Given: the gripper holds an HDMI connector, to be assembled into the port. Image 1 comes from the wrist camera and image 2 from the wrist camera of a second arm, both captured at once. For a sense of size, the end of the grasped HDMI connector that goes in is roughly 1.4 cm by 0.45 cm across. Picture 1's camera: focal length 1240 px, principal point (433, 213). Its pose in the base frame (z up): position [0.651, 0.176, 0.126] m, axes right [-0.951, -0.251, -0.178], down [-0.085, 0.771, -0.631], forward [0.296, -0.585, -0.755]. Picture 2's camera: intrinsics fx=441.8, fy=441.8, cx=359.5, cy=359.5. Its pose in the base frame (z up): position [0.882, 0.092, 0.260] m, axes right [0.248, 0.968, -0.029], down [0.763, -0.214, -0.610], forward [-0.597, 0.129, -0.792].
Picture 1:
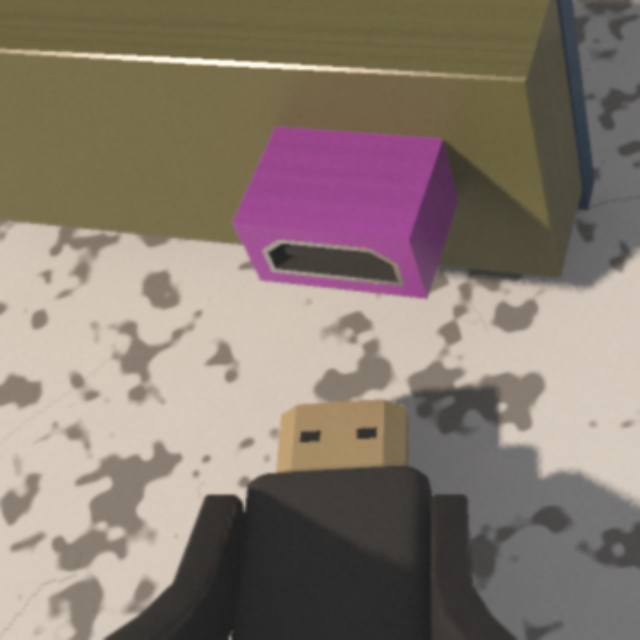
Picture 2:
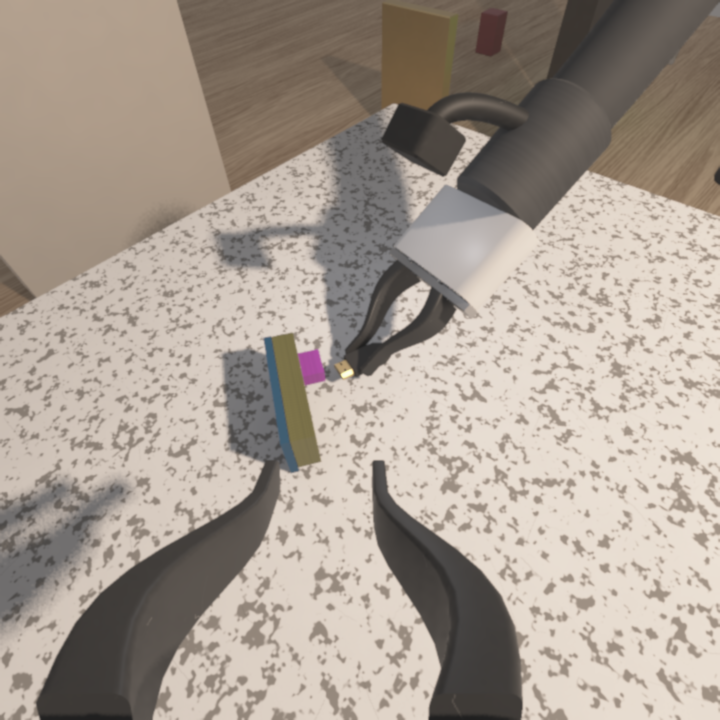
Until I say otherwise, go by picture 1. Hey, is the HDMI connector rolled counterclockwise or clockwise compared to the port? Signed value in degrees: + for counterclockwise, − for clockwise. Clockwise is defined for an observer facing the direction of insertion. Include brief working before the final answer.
Across its tip, its midline runs from (282, 414) to (406, 407)
Matched to the port, that would run from (282, 416) to (405, 405)
So it's rolled about 4° clockwise
=> -4
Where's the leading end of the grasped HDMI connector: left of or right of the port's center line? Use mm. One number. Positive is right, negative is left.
6.9
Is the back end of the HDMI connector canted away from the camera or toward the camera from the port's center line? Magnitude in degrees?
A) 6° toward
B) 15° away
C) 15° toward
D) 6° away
A
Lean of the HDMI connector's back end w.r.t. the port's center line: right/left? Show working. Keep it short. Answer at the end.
Tip at (343, 410)
20 mm back along its center line: (334, 584)
If it were straight, that would be at (286, 581)
The difference has a component of 46.2 px right
At about 9.87 px/mm, that's 46.2 / 9.87 = 4.7 mm
Its back end leans asin(4.7 / 20) = 14° that way, so its tip points left
=> right
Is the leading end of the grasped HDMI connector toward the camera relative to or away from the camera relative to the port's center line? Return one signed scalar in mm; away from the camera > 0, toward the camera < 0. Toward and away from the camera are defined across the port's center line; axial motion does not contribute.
11.8
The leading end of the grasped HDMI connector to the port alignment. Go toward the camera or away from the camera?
toward
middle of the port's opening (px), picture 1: (330, 261)
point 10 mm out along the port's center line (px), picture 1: (301, 338)
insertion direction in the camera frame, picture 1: [0.25, -0.77, 0.59]
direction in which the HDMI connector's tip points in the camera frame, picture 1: [0.00, -0.77, 0.64]
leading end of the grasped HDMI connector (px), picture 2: (338, 371)
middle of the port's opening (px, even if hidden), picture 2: (322, 364)
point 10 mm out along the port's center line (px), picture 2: (336, 361)
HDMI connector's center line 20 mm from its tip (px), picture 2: (363, 360)
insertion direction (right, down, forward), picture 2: [-0.97, 0.21, -0.13]
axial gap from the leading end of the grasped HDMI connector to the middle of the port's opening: 10.5 mm
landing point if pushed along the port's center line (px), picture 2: (323, 374)
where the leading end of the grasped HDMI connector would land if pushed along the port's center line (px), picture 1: (370, 332)
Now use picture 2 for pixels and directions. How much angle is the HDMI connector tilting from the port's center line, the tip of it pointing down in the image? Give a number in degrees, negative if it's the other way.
12
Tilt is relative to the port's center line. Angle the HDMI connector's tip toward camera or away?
away
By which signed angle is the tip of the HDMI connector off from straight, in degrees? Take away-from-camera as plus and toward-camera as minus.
-9°
